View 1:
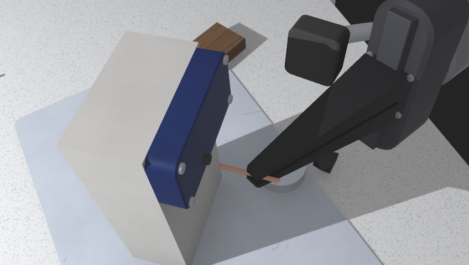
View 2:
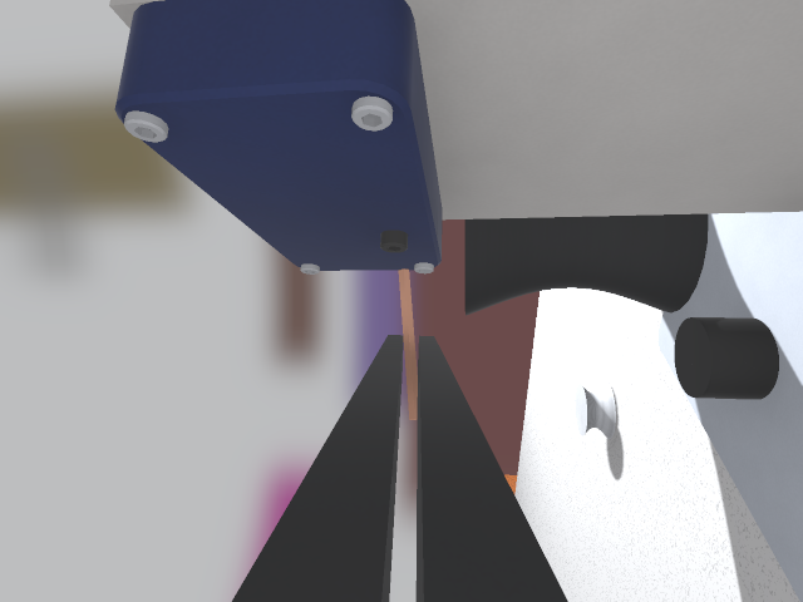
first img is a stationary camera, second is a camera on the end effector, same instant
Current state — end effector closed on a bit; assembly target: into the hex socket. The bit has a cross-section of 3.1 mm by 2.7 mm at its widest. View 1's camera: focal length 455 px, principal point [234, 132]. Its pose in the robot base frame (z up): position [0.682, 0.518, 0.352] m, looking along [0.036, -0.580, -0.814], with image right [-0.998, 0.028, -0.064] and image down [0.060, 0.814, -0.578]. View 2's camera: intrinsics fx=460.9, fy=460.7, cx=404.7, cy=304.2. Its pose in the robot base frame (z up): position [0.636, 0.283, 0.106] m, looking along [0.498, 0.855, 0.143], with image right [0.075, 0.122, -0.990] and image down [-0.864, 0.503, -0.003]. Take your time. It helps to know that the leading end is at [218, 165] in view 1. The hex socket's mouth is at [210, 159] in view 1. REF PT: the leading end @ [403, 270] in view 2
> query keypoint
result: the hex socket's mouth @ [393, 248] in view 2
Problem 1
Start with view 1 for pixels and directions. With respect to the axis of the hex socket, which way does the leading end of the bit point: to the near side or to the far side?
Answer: near side

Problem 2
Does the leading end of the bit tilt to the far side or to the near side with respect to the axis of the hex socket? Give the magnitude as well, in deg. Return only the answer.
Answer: near side, 6°

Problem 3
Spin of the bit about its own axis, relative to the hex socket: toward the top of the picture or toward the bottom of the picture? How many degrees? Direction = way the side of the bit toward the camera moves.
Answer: Can't tell exactly from this view: somewhere between 17° up and 18° down. I'd look again from closer, or from another side.

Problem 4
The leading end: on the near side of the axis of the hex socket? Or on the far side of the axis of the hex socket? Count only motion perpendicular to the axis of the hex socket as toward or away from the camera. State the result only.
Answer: far side

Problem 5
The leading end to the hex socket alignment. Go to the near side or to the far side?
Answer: near side

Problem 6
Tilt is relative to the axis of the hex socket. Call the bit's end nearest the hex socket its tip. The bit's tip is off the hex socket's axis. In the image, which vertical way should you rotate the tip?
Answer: Down

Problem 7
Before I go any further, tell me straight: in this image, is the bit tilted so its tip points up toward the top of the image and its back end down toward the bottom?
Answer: Yes
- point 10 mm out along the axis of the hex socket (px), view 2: [392, 286]
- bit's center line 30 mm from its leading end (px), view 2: [412, 390]
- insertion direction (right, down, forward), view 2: [0.03, -0.98, 0.22]
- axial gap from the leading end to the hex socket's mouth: 5.5 mm
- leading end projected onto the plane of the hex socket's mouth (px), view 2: [404, 249]
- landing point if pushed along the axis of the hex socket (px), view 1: [210, 163]
